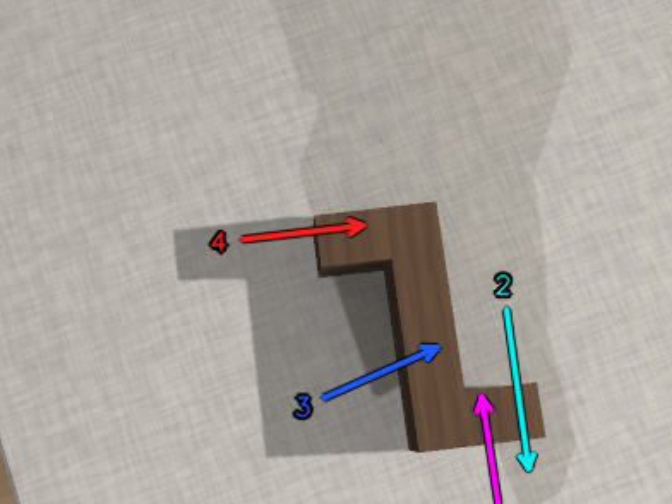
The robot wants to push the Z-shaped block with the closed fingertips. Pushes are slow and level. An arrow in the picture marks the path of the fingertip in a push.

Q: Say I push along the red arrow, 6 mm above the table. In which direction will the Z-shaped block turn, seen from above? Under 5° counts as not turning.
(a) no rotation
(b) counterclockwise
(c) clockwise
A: c
